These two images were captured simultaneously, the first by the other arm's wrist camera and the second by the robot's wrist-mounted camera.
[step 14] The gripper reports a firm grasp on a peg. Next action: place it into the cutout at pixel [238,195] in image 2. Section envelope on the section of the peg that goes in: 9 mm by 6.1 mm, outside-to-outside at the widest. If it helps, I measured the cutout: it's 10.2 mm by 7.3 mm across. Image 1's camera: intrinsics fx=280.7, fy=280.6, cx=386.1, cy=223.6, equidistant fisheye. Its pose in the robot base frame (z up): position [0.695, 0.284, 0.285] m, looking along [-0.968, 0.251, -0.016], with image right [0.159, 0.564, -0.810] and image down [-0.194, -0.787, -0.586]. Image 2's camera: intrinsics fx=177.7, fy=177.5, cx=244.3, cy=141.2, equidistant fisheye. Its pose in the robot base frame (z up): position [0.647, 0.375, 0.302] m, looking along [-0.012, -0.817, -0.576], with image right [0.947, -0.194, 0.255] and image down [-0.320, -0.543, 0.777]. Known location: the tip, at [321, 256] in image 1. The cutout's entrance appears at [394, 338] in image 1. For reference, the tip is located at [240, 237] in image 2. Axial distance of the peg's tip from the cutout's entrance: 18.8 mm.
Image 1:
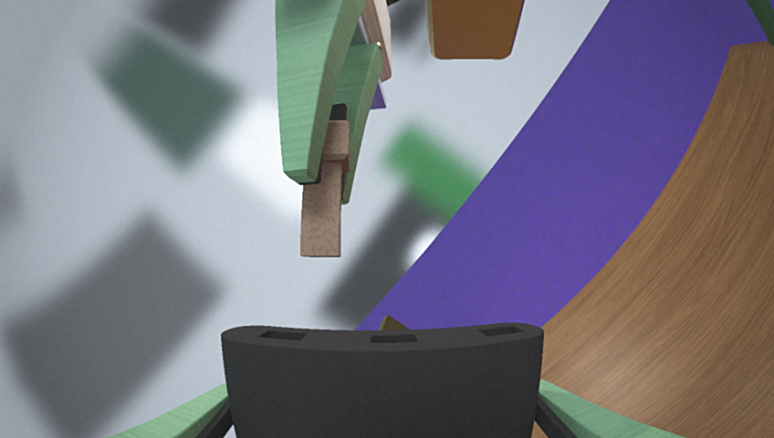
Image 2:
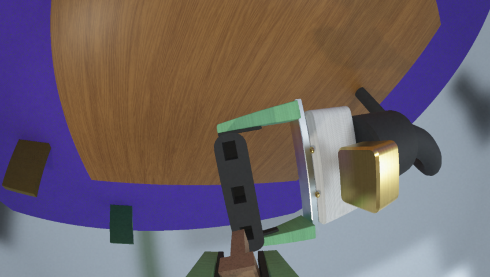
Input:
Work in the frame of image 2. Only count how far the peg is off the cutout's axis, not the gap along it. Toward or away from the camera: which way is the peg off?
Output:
Away from the camera

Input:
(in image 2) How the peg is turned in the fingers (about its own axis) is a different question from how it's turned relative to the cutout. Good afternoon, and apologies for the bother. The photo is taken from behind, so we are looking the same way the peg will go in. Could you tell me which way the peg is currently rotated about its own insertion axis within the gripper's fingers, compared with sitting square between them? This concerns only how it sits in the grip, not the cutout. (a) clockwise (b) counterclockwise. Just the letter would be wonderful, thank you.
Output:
b

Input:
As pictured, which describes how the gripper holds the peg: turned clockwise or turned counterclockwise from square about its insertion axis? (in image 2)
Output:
It's held turned counterclockwise from square.

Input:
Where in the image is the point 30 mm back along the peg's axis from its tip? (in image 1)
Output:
[325, 139]

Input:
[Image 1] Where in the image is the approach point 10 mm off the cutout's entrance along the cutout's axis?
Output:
[393, 295]

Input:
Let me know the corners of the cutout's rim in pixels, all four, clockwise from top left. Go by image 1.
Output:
[372, 334], [414, 333], [418, 341], [370, 342]

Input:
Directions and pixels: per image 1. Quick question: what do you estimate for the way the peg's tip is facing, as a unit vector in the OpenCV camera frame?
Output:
[0.01, 0.99, -0.15]

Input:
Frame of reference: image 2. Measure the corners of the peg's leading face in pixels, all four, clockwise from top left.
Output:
[231, 231], [243, 228], [248, 243], [236, 245]

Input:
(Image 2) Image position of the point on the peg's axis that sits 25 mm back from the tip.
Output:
[241, 269]

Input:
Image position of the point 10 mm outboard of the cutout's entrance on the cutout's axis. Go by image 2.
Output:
[238, 200]

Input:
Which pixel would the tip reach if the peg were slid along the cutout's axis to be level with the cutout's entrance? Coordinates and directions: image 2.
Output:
[239, 221]

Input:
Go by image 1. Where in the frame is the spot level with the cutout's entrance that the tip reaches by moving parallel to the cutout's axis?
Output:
[322, 334]
